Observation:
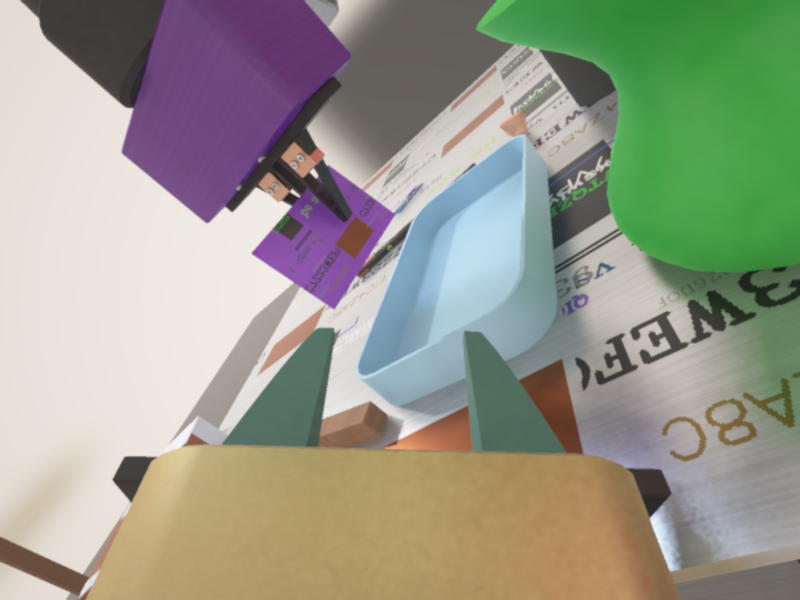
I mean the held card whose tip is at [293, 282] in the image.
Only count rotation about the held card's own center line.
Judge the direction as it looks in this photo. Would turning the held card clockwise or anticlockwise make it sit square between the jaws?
clockwise

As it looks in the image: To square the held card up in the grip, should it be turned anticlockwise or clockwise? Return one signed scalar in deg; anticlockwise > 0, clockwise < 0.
-13

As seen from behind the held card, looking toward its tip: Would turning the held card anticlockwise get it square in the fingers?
yes
